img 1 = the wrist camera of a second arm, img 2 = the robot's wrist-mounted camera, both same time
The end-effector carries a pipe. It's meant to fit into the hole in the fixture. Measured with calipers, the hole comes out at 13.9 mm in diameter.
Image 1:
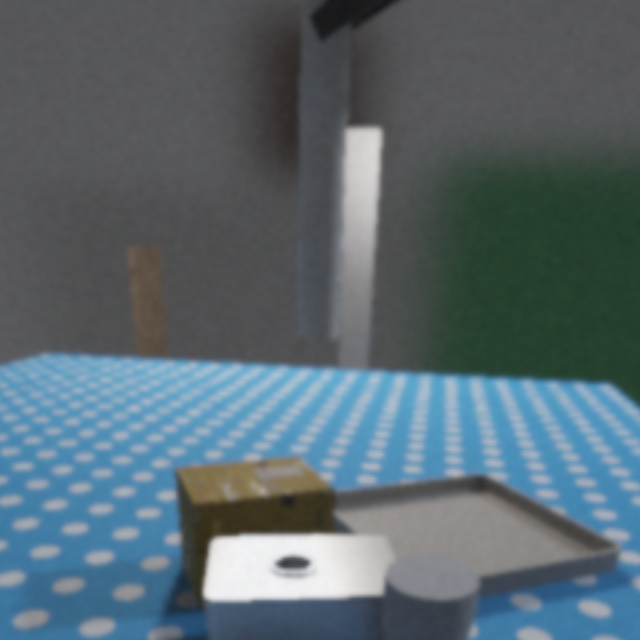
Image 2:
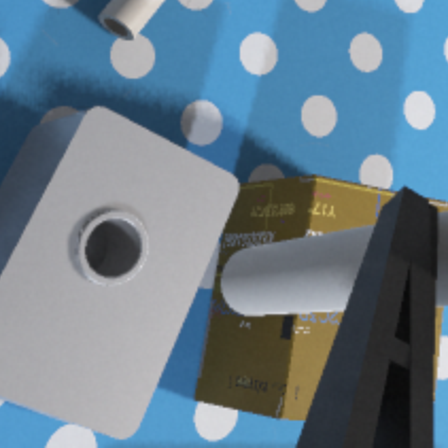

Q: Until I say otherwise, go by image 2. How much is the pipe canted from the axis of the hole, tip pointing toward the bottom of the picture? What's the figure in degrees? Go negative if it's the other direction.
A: 3

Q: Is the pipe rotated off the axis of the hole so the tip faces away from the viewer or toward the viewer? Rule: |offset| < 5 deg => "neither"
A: Away

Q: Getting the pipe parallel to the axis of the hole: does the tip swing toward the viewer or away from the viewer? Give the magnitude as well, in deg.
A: Toward, 6 deg

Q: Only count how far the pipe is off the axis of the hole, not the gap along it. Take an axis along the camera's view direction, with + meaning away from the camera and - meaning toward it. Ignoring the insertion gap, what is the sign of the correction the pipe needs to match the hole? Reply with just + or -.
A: +

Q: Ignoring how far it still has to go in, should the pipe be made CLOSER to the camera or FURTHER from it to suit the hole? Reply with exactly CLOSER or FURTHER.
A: FURTHER
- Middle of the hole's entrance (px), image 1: (292, 562)
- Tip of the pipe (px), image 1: (318, 335)
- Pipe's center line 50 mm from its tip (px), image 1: (323, 140)
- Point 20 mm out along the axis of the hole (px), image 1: (292, 510)
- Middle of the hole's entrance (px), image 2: (113, 247)
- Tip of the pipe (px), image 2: (252, 280)
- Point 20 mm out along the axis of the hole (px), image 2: (147, 246)
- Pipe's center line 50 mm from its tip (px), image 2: (379, 266)
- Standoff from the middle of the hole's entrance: 77.2 mm
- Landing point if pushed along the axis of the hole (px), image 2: (98, 277)
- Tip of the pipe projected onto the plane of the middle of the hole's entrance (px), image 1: (314, 562)

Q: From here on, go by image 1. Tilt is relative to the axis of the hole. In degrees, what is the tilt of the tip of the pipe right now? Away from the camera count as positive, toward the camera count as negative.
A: +7°
